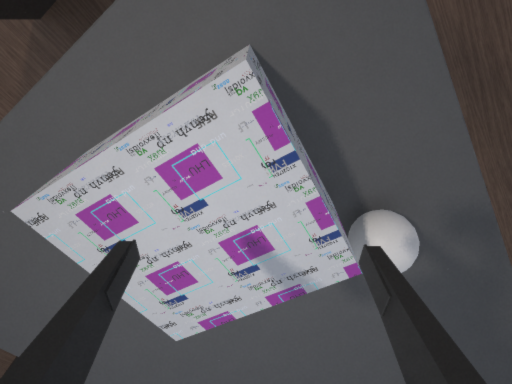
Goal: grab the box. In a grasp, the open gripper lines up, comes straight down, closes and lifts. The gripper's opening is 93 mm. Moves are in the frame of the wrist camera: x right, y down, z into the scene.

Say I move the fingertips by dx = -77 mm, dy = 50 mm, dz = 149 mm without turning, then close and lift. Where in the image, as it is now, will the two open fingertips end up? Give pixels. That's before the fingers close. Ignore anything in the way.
[122, 269] and [221, 271]

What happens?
A finger hits the box on the way in.

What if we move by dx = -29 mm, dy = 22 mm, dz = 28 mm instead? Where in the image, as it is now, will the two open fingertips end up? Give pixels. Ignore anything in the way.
[104, 281] and [284, 284]

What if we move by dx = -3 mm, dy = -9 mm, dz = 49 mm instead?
[167, 216] and [324, 220]

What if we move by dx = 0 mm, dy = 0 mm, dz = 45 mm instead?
[171, 233] and [332, 236]

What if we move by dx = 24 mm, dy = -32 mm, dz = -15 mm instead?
[187, 168] and [442, 174]
